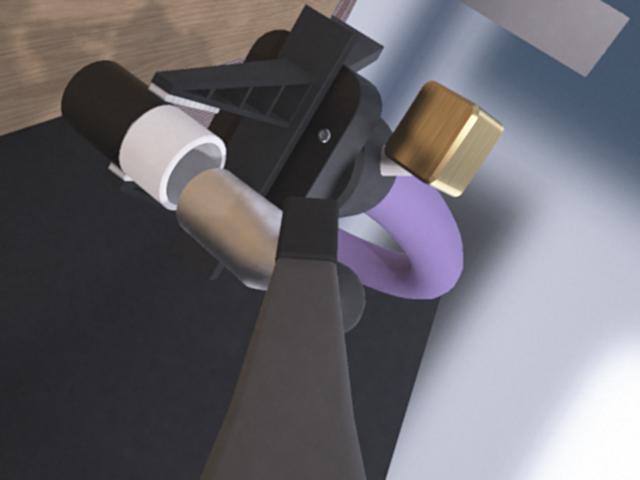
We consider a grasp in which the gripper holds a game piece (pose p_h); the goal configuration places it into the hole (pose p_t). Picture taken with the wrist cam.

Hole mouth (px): (194, 174)
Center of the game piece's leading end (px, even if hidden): (206, 200)
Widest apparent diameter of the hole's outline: 74 px
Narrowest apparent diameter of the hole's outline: 40 px
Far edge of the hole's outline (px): (209, 186)
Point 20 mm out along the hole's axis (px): (253, 220)
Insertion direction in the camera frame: [-0.75, -0.57, 0.34]
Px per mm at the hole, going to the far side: 2.2
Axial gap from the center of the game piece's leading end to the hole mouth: 8.6 mm
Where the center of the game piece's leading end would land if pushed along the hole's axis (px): (182, 180)
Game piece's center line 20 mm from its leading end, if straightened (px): (268, 249)
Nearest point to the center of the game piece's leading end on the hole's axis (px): (219, 193)
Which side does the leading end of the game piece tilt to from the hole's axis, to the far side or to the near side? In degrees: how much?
14 deg to the far side
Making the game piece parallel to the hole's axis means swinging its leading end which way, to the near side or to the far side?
Near side
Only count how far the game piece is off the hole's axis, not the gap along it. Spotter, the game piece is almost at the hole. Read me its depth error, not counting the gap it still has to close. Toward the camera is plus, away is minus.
+2.7 mm
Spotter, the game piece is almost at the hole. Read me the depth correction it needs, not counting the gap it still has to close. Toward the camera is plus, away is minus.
-2.7 mm
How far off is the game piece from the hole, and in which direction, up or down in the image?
3.1 mm down
